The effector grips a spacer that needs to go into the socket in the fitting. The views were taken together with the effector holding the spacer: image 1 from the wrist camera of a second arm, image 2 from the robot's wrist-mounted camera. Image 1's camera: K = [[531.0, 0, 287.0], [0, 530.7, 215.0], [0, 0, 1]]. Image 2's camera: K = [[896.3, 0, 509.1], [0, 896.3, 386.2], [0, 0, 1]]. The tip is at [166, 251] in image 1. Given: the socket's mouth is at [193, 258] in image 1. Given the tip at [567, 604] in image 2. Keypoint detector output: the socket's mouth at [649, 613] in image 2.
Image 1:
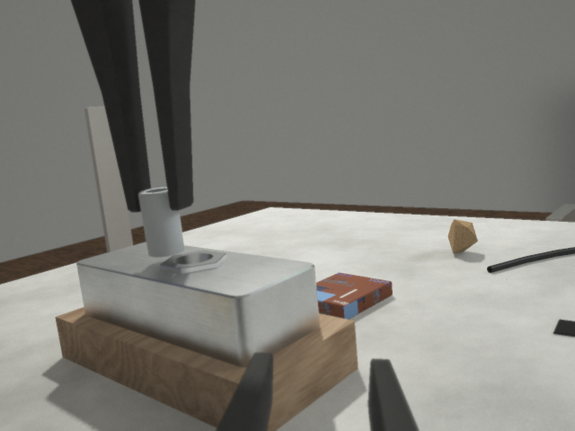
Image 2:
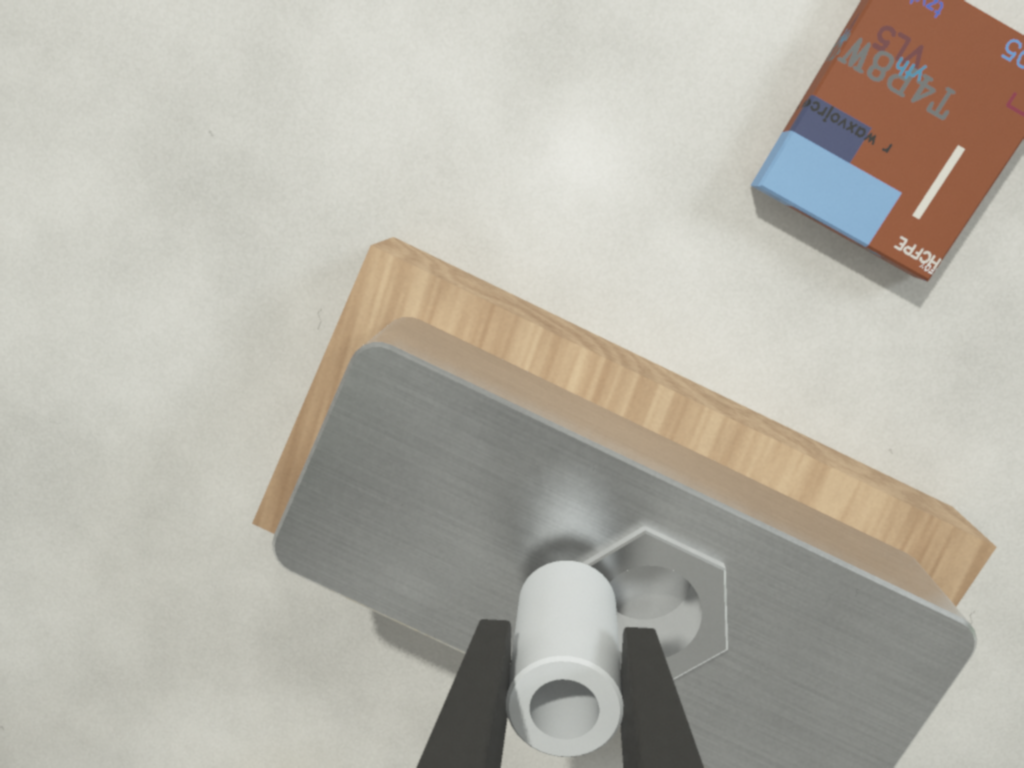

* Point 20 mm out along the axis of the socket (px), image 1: [188, 218]
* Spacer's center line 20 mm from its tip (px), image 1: [160, 212]
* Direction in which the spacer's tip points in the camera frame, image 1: [0.10, 0.97, 0.22]
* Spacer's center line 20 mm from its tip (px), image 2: [565, 667]
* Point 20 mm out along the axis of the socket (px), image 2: [658, 671]
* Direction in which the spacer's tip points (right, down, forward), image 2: [0.08, -0.28, 0.96]
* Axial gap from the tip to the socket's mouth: 3.1 mm
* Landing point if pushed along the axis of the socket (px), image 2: [567, 596]
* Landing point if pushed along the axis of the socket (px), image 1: [167, 257]

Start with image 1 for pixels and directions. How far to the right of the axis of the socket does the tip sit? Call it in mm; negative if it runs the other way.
-12.2

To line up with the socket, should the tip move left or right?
Right

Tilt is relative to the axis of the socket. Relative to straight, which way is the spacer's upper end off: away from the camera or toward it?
Its upper end is off toward the camera.

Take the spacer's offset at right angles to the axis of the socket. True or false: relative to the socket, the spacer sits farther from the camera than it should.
True

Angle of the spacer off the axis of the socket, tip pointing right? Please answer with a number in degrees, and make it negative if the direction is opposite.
+1

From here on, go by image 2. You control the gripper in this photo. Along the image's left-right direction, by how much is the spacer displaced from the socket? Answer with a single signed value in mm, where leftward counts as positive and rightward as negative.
+15.1 mm

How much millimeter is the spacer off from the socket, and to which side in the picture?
15.1 mm to the left
